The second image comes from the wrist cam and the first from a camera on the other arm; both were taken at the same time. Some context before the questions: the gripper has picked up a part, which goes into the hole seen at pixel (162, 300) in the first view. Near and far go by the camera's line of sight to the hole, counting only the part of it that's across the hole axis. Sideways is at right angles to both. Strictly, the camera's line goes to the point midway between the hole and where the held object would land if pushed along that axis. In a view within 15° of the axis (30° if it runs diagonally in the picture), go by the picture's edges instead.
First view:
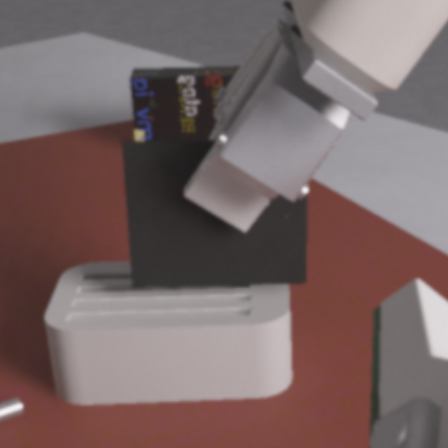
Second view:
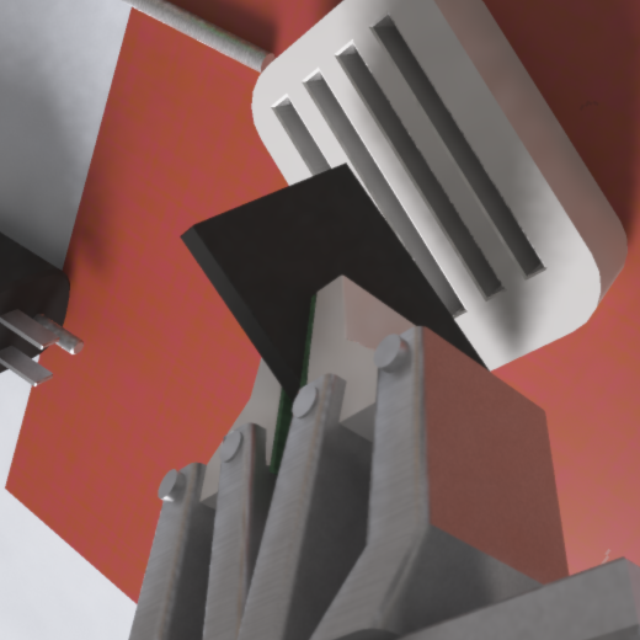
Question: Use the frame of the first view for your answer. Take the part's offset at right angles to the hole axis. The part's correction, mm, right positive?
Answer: -18.9 mm

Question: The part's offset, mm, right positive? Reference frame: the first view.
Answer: 18.9 mm

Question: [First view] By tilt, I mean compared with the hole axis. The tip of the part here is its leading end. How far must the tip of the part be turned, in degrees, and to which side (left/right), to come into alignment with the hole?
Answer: 2 degrees, right

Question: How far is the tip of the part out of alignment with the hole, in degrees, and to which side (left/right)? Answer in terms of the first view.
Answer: 2 degrees, left

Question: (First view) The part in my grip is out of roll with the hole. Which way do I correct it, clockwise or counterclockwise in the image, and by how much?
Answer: Clockwise, by 3°.
